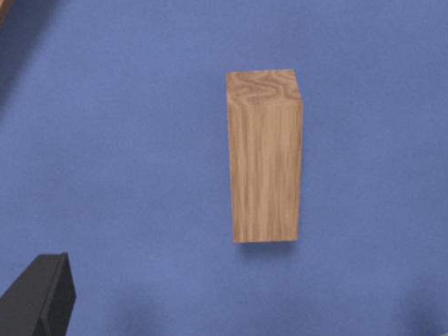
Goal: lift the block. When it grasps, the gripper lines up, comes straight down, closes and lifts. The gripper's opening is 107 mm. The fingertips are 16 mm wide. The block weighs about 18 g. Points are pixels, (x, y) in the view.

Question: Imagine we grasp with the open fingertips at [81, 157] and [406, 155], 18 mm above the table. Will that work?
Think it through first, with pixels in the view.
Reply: Way in: clear.
The fingers overlap it by 8 mm from their tips.
Width at the pads: 21 mm
Once gripped, the pads press on it head-on.
Weight: about 18 g
Center of mass: [262, 157], 4 mm horizontally from the middle of where it's gripped
The pads can hold that.
Answer: Yes
